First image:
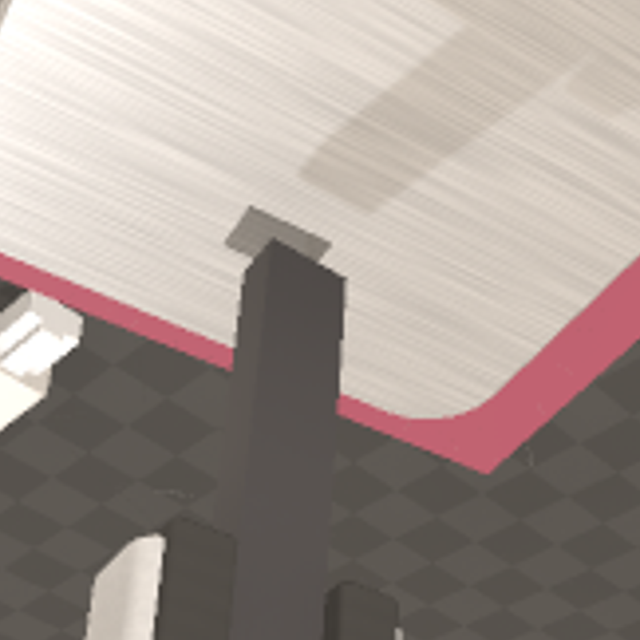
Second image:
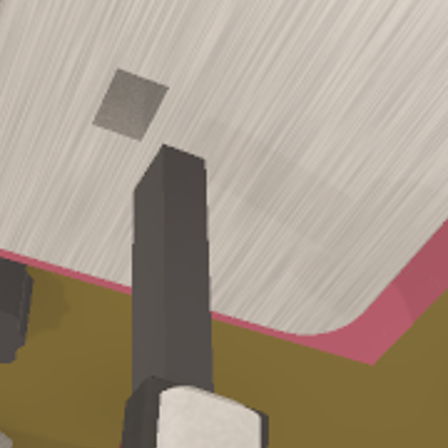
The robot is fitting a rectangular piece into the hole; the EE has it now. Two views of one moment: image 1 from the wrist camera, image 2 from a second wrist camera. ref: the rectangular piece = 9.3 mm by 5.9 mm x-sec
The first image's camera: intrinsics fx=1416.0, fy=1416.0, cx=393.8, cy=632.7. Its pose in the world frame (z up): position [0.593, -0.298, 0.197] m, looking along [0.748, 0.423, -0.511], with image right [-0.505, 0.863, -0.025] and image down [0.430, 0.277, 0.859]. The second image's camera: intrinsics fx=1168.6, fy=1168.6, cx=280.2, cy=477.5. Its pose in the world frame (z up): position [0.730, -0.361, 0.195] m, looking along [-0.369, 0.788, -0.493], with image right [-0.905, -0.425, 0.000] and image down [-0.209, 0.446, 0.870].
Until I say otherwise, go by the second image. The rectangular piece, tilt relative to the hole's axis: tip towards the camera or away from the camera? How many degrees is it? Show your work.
Tip at [168, 175]
30 mm back along its center line: [171, 365]
If it were straight, that would be at [156, 367]
The difference has a component of 2.4 px towards the camera
At about 4.94 px/mm, that's 2.4 / 4.94 = 0.5 mm
Its rear end leans asin(0.5 / 30) = 1° that way, so its tip points away from the camera
Answer: 1 degree away
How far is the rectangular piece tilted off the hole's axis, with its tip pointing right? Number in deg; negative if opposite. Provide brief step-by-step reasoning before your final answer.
Tip at [168, 175]
30 mm back along its center line: [171, 365]
If it were straight, that would be at [156, 367]
The difference has a component of 14.5 px right
At about 8.66 px/mm, that's 14.5 / 8.66 = 1.7 mm
Its rear end leans asin(1.7 / 30) = 3° that way, so its tip points left
Answer: -3
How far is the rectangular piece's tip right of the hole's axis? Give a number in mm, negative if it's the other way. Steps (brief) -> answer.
Tip at [168, 175], hole at [129, 106]
Gap along the axis ≈ 9.9 mm
Pushed straight in, it lands at [172, 120]
Its miss has a component of 43.5 px right
Scale that way ≈ 7.65 px/mm
Offset = 43.5 / 7.65 = 5.7 mm
Answer: +5.7
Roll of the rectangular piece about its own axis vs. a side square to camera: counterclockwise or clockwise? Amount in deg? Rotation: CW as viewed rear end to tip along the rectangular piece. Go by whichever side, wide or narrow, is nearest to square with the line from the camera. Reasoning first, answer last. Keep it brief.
Across its tip, its midline runs from [147, 167] to [189, 182]
Square to the camera, that would run from [145, 175] to [191, 175]
So it's rolled about 26° clockwise
Answer: 26 degrees clockwise
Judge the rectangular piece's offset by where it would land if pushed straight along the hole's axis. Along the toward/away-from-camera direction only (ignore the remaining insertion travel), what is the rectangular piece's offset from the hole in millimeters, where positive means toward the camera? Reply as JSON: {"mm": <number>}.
{"mm": -1.6}
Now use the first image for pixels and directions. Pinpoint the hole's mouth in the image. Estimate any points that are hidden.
[277, 244]
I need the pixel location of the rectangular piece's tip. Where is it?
[295, 275]
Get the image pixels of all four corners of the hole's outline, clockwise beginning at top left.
[250, 204], [333, 243], [303, 281], [222, 245]
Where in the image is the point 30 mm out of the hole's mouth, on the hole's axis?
[257, 453]
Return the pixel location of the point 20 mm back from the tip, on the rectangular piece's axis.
[281, 413]
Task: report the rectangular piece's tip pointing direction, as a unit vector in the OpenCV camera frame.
[0.03, -0.83, 0.56]
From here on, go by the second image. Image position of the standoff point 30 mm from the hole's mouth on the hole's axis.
[113, 286]
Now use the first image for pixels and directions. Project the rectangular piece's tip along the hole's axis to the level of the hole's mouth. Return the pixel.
[300, 209]
